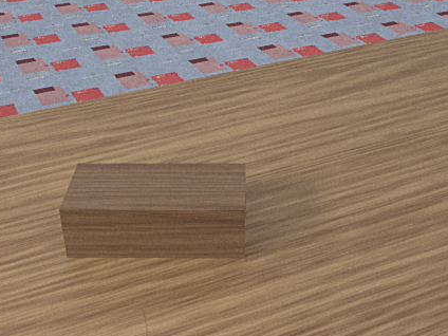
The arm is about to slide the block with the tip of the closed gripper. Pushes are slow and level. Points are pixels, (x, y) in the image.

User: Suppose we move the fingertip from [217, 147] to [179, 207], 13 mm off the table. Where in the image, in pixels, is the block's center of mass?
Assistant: [158, 209]

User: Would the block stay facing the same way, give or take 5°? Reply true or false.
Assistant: false
